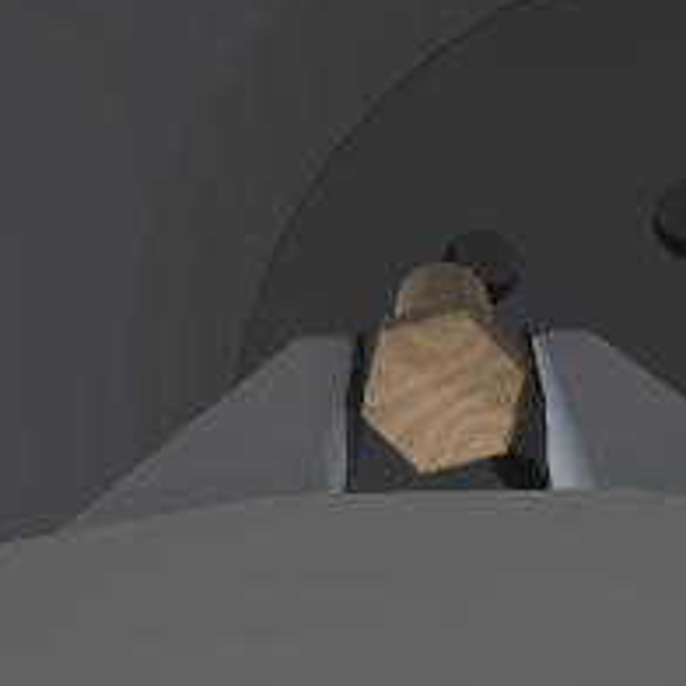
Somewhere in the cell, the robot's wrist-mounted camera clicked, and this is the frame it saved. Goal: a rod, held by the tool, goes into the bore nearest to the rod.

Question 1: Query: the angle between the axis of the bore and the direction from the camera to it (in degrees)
11.8°

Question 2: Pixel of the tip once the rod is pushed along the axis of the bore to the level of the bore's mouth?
(487, 219)

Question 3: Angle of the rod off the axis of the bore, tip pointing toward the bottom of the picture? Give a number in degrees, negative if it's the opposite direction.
-0.5

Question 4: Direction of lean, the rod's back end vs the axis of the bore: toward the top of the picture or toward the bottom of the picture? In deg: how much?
down, 0.5°

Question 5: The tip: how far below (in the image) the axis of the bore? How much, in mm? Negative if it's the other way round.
-7.6

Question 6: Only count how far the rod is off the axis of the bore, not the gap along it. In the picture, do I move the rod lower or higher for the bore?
Move it lower in the picture.

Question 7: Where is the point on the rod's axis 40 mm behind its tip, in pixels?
(445, 393)

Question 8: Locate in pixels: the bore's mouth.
(480, 268)

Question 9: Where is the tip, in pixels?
(442, 304)

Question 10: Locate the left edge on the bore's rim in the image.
(441, 267)
